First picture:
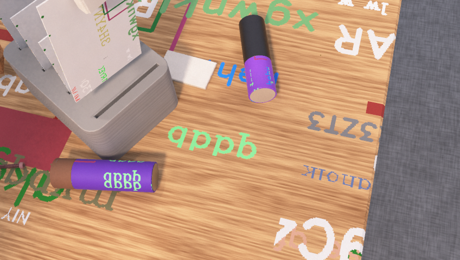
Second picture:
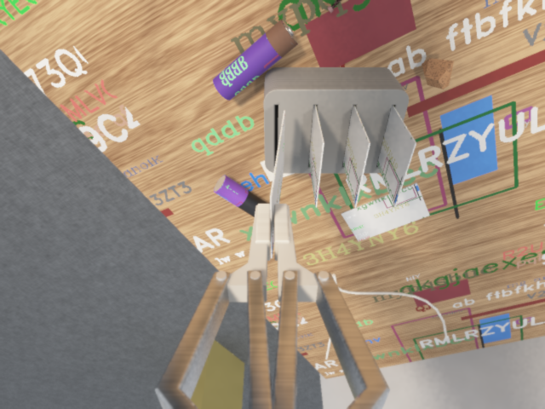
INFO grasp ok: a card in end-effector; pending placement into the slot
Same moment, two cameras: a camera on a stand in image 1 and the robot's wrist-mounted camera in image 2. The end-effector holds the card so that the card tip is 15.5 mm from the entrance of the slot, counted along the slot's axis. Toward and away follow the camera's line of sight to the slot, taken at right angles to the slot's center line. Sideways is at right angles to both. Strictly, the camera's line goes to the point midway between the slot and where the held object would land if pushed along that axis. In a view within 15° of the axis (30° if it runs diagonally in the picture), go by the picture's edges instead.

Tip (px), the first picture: (109, 76)
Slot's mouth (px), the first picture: (127, 89)
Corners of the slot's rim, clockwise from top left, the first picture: (94, 115), (156, 62), (158, 64), (96, 117)
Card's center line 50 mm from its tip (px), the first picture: (95, 25)
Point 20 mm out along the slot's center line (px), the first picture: (119, 71)
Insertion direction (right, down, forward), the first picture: [0.06, 0.49, 0.87]
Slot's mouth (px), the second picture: (276, 138)
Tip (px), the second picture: (283, 142)
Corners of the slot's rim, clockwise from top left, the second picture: (274, 105), (278, 105), (277, 167), (274, 167)
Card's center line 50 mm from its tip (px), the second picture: (277, 187)
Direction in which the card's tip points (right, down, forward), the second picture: [0.11, -0.71, 0.70]
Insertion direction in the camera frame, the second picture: [0.00, -0.66, 0.75]
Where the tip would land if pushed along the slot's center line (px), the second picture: (283, 132)
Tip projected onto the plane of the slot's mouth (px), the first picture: (116, 90)
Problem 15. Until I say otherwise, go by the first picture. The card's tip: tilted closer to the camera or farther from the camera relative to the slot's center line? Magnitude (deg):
Farther, 4.3 degrees
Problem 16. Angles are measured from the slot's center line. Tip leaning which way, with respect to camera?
Away from the camera.
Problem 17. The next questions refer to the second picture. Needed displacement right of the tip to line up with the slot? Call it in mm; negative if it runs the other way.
-6
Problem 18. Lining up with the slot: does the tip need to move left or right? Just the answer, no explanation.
Left
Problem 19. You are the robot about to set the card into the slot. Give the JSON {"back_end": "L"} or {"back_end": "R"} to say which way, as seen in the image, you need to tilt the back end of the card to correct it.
{"back_end": "R"}
